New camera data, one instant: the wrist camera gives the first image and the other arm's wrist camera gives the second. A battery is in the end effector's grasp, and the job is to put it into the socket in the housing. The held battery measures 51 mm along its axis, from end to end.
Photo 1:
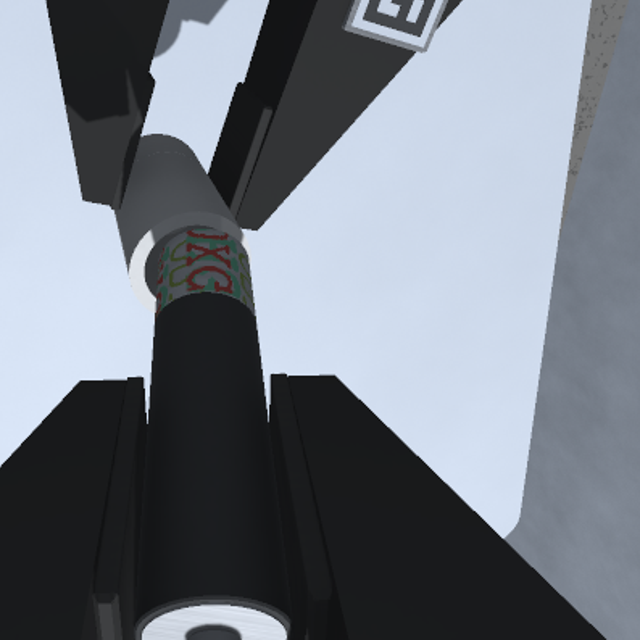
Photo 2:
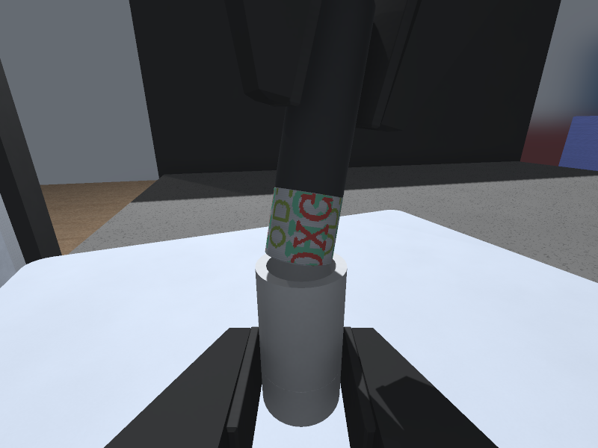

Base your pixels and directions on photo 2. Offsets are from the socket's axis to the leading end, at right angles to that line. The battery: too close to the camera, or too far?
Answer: Too close

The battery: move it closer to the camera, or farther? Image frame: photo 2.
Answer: Farther

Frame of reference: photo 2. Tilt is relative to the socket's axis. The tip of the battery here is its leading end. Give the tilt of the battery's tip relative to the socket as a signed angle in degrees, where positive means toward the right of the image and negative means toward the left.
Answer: -9°

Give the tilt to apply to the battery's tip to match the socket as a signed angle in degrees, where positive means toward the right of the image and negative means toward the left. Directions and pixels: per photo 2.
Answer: +9°

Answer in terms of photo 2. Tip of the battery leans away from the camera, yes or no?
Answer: No

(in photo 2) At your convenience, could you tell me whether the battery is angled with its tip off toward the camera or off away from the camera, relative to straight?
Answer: Toward

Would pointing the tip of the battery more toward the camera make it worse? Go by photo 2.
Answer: Yes

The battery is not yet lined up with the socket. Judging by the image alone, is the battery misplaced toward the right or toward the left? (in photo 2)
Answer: Toward the left

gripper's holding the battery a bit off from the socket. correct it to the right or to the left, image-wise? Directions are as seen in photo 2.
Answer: to the right

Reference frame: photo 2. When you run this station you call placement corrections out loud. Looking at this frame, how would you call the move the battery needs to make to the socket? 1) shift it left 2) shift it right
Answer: 2
